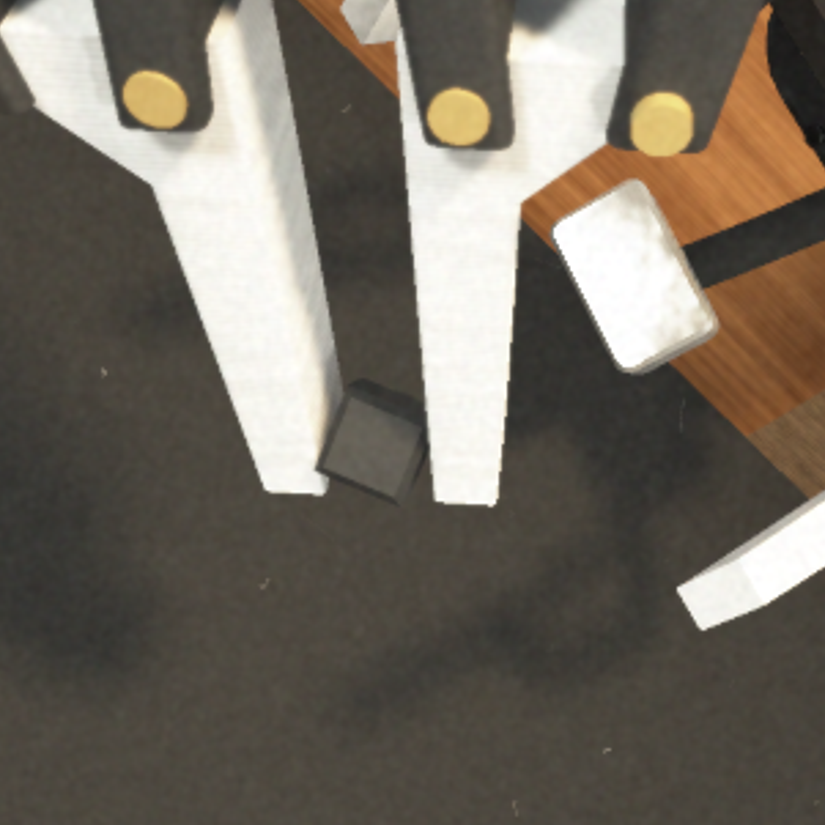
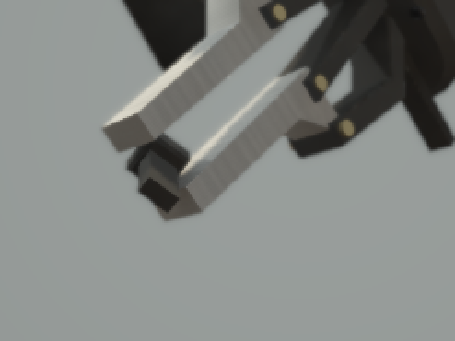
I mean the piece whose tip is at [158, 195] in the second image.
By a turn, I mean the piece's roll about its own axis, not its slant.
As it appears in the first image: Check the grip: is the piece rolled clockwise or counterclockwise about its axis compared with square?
clockwise
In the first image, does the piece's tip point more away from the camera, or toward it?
away
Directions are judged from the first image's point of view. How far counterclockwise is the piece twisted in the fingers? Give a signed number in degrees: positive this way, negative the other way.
-19.7
